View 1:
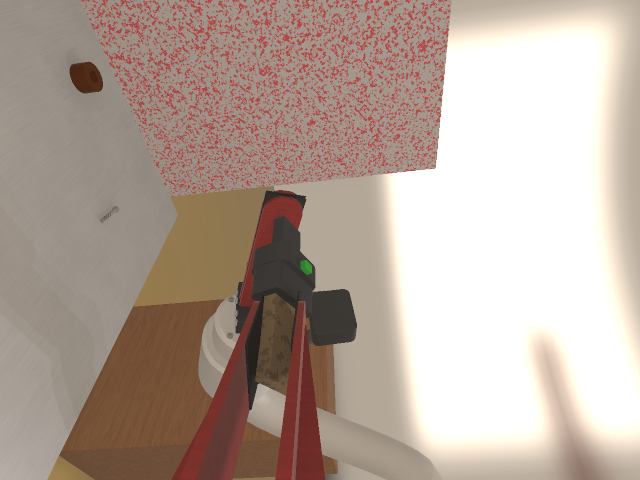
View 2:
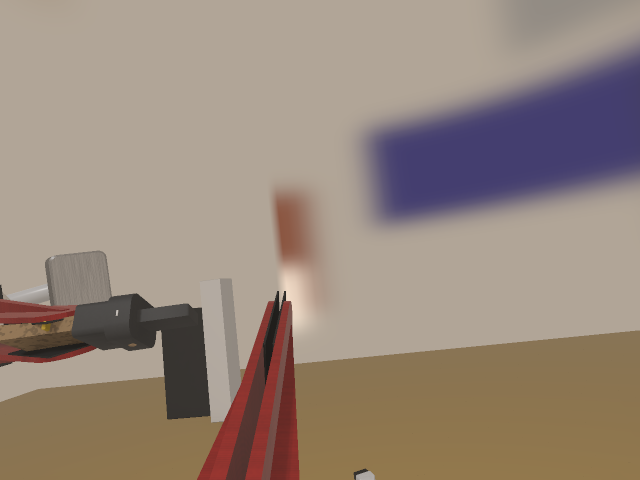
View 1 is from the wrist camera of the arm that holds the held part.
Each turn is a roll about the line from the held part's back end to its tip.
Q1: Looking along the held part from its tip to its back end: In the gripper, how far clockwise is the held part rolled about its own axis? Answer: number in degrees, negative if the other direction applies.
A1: 29
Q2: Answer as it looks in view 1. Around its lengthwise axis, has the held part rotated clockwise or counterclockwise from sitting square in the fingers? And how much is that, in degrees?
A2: counterclockwise, 29°
